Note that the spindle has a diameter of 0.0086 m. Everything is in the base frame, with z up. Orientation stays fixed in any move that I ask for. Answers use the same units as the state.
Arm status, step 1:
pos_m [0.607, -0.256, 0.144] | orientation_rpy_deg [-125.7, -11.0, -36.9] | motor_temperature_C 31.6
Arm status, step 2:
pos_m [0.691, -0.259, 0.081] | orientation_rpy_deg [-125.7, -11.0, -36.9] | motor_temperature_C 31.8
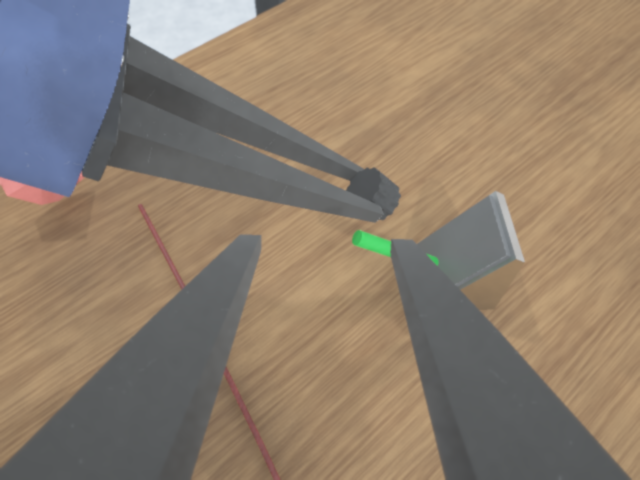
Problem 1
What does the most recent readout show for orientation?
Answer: [-125.7, -11.0, -36.9]
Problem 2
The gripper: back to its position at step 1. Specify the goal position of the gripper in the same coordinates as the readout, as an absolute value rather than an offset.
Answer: [0.607, -0.256, 0.144]
